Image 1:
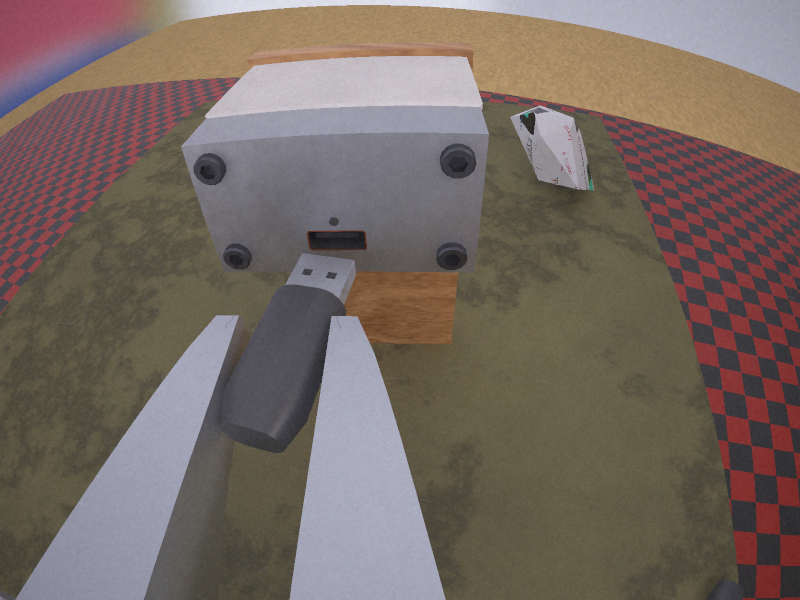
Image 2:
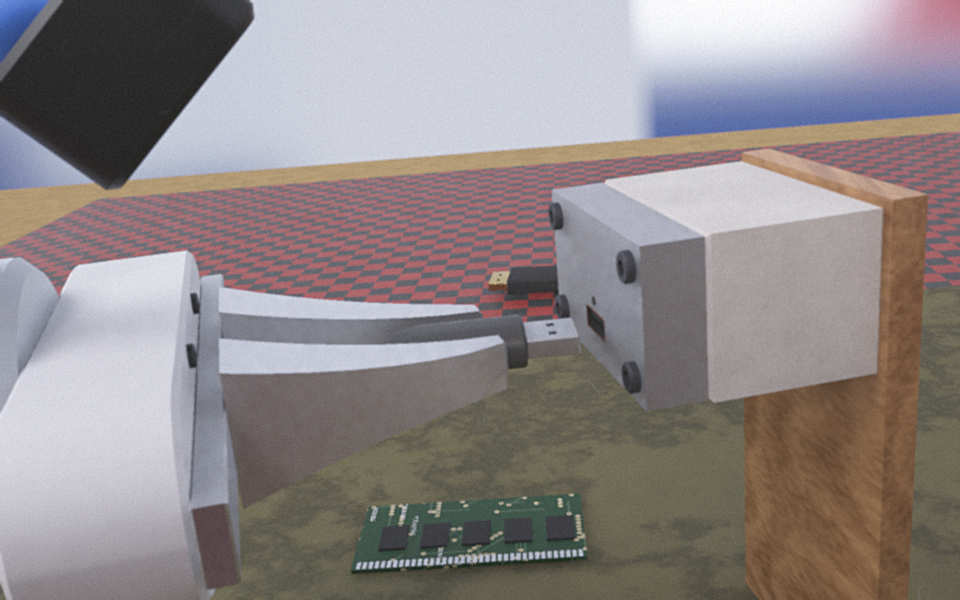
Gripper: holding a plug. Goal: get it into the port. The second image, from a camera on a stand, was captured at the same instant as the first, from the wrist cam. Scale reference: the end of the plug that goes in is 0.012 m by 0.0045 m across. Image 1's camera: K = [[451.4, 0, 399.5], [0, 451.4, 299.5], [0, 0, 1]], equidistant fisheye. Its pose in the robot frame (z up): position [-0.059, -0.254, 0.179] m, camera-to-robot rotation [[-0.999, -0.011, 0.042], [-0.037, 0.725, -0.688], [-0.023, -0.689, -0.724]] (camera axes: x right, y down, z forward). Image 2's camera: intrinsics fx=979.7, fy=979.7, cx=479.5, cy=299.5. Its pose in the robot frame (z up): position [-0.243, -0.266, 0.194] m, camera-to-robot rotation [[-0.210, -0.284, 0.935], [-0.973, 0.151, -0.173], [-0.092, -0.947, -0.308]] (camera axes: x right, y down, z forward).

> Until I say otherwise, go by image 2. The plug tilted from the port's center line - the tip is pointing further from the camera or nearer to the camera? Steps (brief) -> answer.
If it were straight, the plug would be seen about 75° from end-on
It's seen about 84° from end-on
Its tail end leans 84 - 75 = 9° further from the camera, so its tip points nearer to the camera
=> Nearer

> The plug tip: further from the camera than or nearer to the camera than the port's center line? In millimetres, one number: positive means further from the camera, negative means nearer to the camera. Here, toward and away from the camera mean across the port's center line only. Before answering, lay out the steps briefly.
Image 2: tip at [576, 335], port at [595, 322]
Image 1: tip at [329, 263], port at [336, 240]
Let g be the gap along the axis, d the offset away from image 2's camera, and s the offset downward in image 2
s ≈ 2.2 mm
In image 2 it looks 4.8 mm out along the axis: 0.96 g + 0.28 d = 4.8
In image 1 it looks -0.5 mm across the axis (right is positive): -0.8 d + 0.61 s = -0.5
Solving: g = 4.3 mm, d = 2.3 mm
=> +2.3

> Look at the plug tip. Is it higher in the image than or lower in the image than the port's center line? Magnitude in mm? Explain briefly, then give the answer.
Tip at [576, 335], port at [595, 322]
Gap along the axis ≈ 4.3 mm
Pushed straight in, it lands at [594, 332]
Its miss has a component of 9.7 px toward the bottom of the picture
Scale that way ≈ 4.36 px/mm
Offset = 9.7 / 4.36 = 2.2 mm
=> 2.2 mm lower

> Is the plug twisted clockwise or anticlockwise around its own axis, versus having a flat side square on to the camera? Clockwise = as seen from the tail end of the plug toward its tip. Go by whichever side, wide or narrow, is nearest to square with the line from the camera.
Clockwise

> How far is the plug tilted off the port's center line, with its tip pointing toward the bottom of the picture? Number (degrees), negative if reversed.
+3

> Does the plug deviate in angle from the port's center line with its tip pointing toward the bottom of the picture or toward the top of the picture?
Down

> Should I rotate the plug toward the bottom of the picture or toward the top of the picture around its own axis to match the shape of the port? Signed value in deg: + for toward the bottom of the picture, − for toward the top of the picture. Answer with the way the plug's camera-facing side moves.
-1
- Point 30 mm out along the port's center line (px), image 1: [313, 350]
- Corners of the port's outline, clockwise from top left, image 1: [307, 232], [364, 231], [365, 248], [311, 249]
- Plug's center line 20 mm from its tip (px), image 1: [296, 334]
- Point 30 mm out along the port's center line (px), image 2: [467, 343]
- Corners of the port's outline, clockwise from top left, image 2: [586, 304], [604, 320], [605, 341], [587, 324]
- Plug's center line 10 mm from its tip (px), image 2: [533, 339]
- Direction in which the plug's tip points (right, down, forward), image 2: [0.99, -0.10, 0.01]
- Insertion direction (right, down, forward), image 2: [0.97, -0.15, 0.17]
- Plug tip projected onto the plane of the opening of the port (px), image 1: [332, 250]

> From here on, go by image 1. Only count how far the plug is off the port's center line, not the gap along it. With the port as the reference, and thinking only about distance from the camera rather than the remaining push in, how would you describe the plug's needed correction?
Closer to the camera

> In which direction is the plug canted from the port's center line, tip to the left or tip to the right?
Right

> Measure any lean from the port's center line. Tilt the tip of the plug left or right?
Left
